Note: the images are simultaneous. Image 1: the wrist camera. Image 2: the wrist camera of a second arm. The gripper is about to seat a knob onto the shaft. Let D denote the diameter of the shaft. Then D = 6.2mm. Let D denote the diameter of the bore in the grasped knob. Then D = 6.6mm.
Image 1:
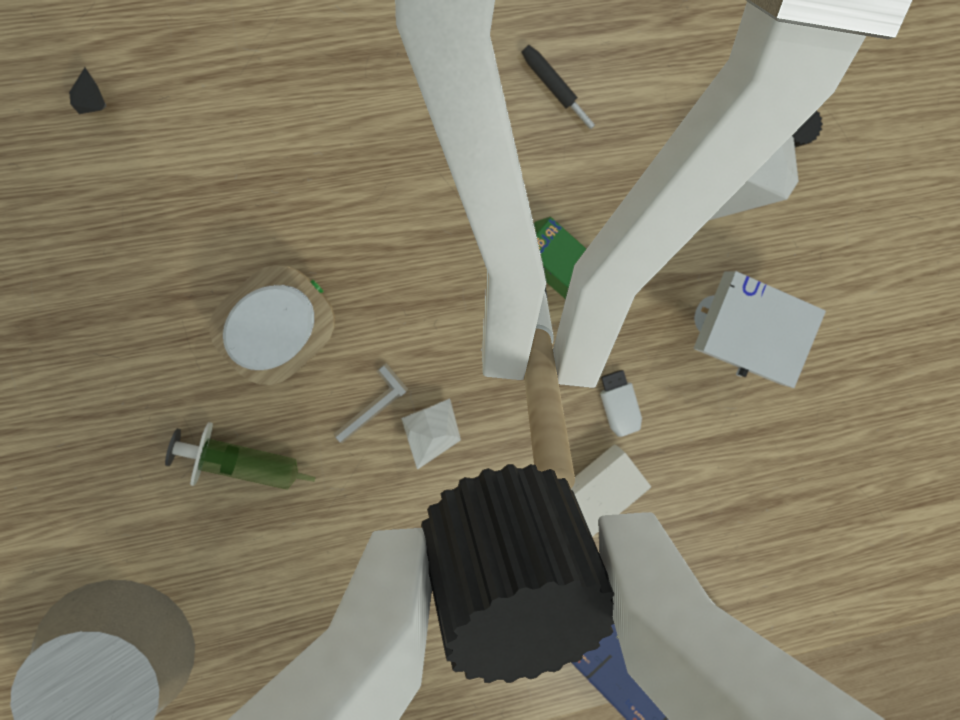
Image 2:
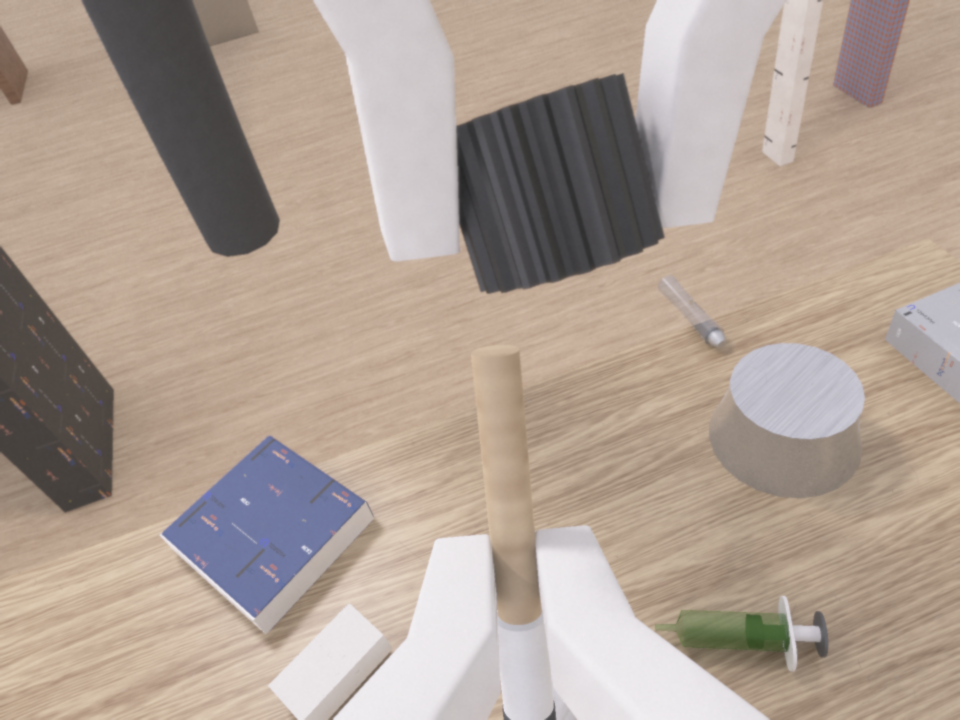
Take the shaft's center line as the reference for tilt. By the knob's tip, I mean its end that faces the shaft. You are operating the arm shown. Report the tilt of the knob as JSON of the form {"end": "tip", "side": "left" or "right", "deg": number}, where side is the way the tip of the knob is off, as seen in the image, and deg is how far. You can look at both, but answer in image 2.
{"end": "tip", "side": "right", "deg": 12}
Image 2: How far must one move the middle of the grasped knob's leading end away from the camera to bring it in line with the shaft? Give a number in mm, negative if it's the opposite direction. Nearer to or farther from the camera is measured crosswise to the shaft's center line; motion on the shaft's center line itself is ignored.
2
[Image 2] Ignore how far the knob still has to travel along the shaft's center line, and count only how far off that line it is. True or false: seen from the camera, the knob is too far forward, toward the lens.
True
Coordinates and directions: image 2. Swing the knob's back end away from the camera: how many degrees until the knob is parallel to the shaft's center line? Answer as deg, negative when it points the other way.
-1
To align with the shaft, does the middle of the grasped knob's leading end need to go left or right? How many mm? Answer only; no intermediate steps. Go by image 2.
Left, 10 mm
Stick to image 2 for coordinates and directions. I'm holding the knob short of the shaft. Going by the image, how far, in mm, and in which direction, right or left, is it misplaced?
10 mm, right
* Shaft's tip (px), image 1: [555, 481]
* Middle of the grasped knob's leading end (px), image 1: [498, 518]
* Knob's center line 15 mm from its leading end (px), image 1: [527, 610]
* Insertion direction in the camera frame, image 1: [-0.02, -0.60, 0.80]
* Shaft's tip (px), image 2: [495, 351]
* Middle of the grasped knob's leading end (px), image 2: [570, 262]
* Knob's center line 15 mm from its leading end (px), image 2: [535, 138]
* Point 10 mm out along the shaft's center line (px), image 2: [487, 273]
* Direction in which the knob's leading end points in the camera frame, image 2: [0.30, 0.93, 0.23]
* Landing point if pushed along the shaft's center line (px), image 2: [576, 348]
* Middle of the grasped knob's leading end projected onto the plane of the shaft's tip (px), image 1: [495, 464]
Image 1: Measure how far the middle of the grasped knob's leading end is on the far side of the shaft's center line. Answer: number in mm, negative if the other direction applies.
-5
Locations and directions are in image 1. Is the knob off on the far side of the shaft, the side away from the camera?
No
